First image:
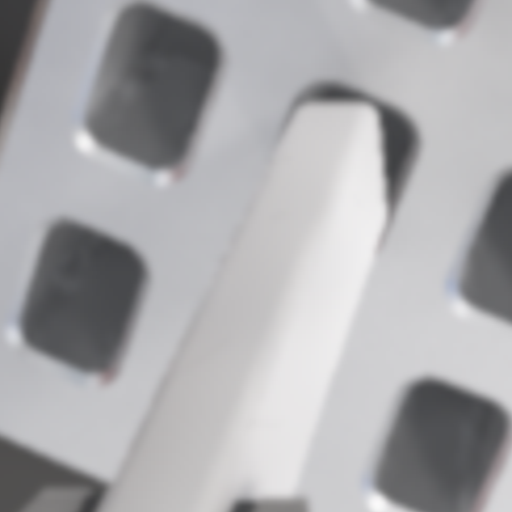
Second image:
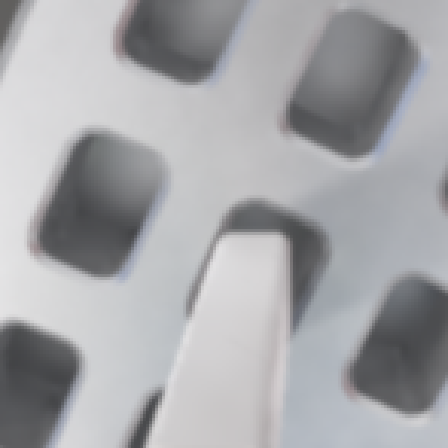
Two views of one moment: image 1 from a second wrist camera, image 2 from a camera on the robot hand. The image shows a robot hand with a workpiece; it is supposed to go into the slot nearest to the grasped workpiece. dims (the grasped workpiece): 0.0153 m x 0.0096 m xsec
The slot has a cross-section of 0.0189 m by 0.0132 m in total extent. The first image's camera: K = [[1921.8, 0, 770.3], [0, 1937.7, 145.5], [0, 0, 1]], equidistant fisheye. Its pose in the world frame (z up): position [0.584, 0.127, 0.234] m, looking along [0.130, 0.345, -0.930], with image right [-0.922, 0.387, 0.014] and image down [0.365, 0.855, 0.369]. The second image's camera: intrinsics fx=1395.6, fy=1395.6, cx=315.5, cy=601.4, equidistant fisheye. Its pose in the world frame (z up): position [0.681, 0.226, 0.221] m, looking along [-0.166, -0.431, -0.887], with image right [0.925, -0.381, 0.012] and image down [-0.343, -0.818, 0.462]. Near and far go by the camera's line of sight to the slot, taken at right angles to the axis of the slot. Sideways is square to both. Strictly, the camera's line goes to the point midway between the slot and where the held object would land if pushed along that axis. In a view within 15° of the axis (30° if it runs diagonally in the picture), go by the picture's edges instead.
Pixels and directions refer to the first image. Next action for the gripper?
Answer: Roll the workpiece 25.2° clockwise, as seen from its rear end. Then slide it straight in.
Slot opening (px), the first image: [337, 174]
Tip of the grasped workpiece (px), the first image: [340, 166]
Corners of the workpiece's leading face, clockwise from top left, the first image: [292, 103], [377, 102], [387, 228], [305, 229]
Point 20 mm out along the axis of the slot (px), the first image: [300, 249]
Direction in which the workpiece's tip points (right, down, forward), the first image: [-0.03, -0.39, 0.92]
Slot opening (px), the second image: [257, 279]
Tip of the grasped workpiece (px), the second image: [253, 287]
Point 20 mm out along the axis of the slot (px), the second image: [253, 319]
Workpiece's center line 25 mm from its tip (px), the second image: [244, 335]
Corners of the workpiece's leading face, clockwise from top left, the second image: [217, 232], [289, 232], [289, 341], [219, 341]
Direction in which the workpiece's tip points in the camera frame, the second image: [0.00, -0.44, 0.90]
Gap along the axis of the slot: 0 mm
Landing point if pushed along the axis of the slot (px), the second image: [253, 286]
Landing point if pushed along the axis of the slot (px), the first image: [341, 165]
